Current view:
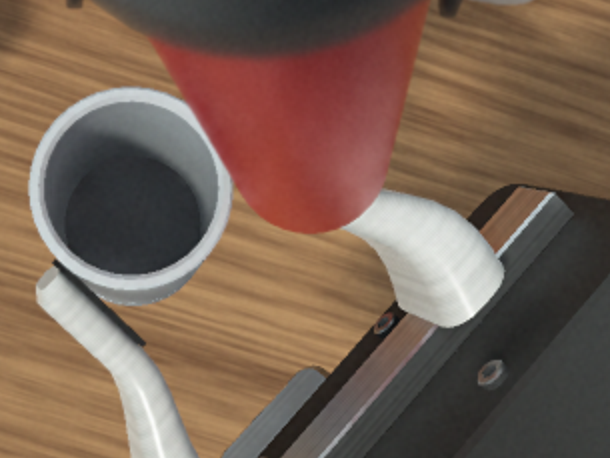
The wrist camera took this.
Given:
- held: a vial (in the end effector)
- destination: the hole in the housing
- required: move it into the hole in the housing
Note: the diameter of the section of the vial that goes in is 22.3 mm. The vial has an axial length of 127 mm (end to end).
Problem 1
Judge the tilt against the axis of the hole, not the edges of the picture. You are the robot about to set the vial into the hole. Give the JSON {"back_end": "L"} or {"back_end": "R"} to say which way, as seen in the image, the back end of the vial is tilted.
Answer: {"back_end": "L"}
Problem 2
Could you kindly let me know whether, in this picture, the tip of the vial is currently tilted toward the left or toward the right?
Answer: The tip is tilted toward the right.
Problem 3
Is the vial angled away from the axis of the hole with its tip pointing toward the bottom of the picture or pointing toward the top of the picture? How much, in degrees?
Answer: 0.6° down
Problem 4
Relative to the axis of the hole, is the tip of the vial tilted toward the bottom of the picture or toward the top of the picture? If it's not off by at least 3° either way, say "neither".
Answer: neither
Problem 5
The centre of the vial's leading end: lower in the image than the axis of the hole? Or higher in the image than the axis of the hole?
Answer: higher
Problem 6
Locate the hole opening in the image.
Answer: (131, 186)
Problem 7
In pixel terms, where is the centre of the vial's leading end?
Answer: (309, 157)
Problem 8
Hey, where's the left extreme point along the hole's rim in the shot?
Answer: (43, 186)
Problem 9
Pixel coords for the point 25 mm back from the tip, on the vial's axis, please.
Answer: (304, 126)
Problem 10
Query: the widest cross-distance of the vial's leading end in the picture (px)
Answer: 141
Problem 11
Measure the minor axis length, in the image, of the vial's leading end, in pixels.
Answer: 137
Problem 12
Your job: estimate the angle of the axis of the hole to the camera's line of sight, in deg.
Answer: 7.0
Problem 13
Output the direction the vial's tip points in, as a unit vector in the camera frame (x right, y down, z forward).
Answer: [0.16, 0.17, 0.97]
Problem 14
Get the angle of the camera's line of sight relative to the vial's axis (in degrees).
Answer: 8.8
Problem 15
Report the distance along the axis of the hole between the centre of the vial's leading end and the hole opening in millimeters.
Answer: Hard to tell when looking along the axis: roughly 0 to 9 mm. A side view would settle it.
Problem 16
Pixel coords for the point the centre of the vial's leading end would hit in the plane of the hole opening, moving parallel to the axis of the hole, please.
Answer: (307, 159)
